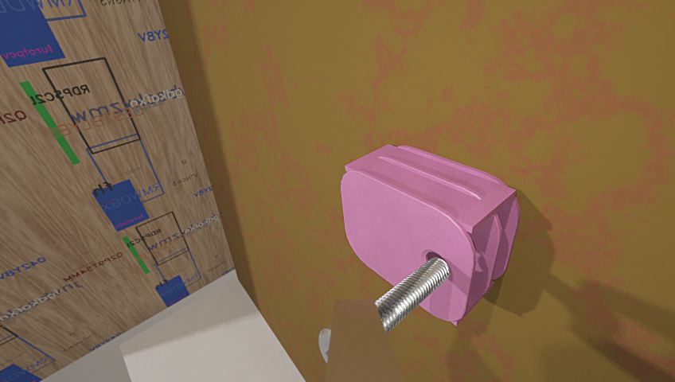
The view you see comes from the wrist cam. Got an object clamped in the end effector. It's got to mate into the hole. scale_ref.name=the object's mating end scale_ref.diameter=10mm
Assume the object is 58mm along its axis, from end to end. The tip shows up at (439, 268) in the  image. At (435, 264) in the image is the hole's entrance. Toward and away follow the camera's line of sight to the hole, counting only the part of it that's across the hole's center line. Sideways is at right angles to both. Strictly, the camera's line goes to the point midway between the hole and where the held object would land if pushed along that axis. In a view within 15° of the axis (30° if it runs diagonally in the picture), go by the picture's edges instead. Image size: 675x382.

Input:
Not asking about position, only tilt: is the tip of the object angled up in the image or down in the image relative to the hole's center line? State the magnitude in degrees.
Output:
down, 1 deg
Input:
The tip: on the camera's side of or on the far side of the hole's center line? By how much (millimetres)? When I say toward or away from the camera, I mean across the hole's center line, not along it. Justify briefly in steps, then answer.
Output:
Tip at (439, 268), hole at (435, 264)
Gap along the axis ≈ 2.9 mm
Pushed straight in, it lands at (443, 264)
Its miss has a component of 6.4 px towards the camera
Scale that way ≈ 1.44 px/mm
Offset = 6.4 / 1.44 = 4.4 mm
Answer: camera's side, 4.4 mm
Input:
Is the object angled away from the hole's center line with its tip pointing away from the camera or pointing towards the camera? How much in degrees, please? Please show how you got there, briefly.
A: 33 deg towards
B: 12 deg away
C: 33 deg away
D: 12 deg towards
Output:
Tip at (439, 268)
30 mm back along its center line: (394, 305)
If it were straight, that would be at (388, 313)
The difference has a component of 7.7 px towards the camera
At about 1.24 px/mm, that's 7.7 / 1.24 = 6.2 mm
Its rear end leans asin(6.2 / 30) = 12° that way, so its tip points away from the camera
Answer: B
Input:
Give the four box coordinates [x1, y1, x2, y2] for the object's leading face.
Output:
[428, 257, 450, 279]
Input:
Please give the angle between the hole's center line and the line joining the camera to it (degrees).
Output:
54 deg
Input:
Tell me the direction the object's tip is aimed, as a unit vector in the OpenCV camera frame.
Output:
[0.72, -0.26, 0.64]
